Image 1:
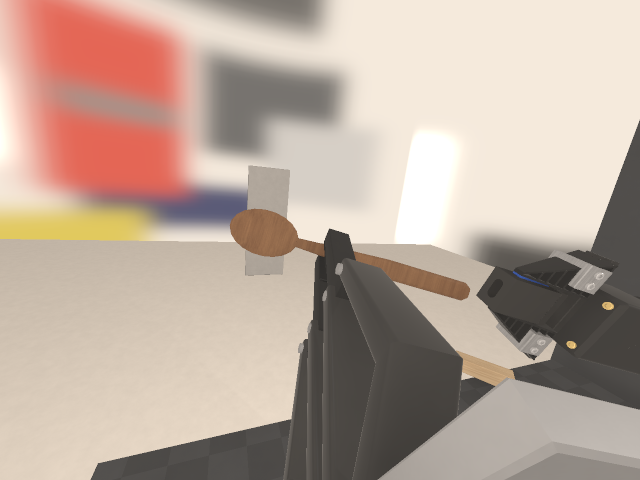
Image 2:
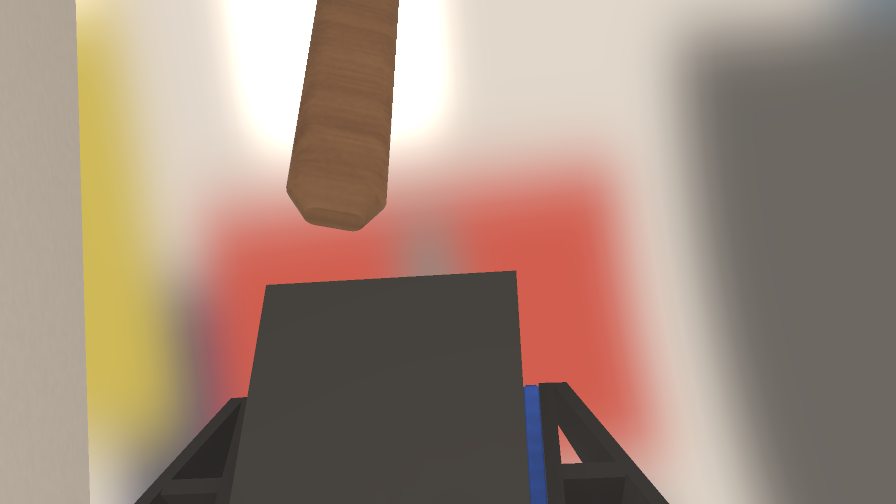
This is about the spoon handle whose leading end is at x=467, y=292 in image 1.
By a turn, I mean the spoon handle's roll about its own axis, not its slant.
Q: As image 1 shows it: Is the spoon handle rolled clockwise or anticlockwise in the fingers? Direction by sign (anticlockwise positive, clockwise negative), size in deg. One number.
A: 29

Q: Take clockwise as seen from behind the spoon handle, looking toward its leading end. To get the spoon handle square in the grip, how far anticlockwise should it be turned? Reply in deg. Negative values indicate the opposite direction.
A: -29

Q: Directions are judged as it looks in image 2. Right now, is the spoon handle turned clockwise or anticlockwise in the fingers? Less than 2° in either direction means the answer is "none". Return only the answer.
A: Clockwise
